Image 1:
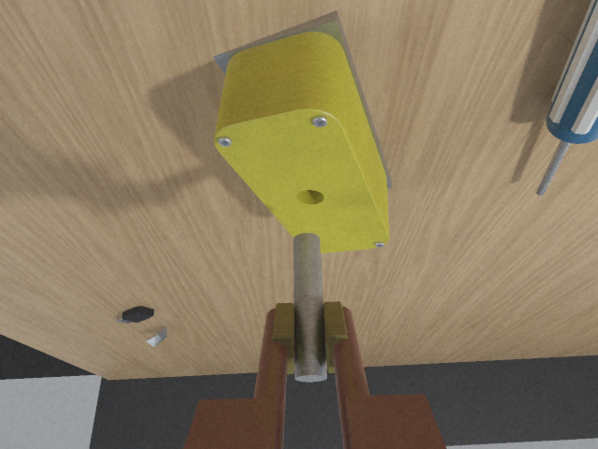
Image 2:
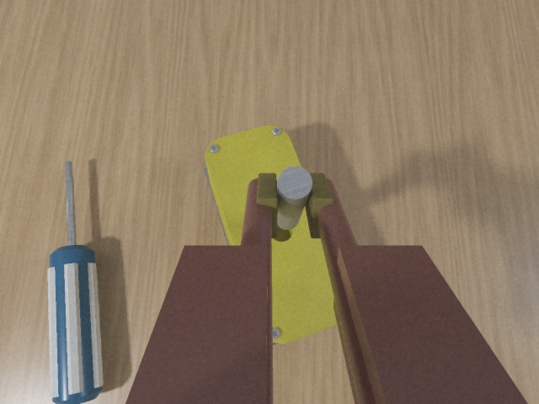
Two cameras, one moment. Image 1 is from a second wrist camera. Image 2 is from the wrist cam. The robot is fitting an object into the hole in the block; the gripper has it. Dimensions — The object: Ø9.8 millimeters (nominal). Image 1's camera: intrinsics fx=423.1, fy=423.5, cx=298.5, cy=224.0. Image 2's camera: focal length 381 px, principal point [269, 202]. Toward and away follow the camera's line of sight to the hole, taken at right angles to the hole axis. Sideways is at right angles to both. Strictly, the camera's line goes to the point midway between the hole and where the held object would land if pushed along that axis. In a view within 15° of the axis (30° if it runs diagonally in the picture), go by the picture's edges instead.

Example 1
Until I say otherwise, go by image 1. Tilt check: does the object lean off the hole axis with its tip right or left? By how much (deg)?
Left, 4.1 degrees

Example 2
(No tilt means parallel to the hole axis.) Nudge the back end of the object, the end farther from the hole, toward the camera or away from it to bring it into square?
Away from it

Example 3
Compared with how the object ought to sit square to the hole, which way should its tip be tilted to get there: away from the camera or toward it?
Toward it

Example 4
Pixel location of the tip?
[306, 239]

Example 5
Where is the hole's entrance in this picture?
[310, 197]

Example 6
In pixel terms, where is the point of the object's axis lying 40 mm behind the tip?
[310, 349]

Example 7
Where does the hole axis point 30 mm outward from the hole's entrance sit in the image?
[306, 270]

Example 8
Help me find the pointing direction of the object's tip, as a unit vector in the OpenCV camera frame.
[-0.02, -0.85, 0.52]

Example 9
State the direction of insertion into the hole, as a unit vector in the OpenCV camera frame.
[0.05, -0.89, 0.46]

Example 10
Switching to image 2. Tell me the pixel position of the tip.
[287, 218]

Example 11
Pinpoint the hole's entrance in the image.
[281, 230]

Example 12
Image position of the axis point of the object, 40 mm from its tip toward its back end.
[293, 191]

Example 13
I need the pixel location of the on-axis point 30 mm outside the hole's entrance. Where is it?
[289, 210]

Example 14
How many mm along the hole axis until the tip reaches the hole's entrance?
18 mm

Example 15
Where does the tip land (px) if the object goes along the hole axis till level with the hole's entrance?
[282, 228]

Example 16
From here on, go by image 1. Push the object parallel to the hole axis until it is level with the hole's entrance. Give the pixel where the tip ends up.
[308, 198]
